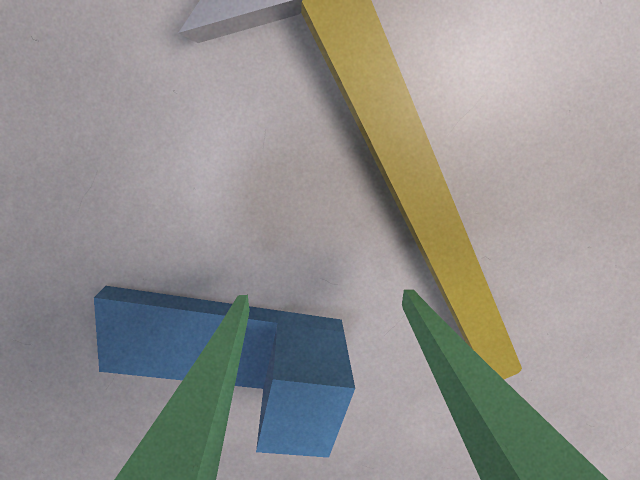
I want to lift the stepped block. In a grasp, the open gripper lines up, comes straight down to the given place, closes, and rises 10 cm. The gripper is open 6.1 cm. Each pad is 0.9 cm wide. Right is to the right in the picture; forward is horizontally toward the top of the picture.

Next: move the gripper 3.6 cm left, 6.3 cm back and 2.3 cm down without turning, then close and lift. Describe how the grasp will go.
A finger hits the stepped block on the way in.
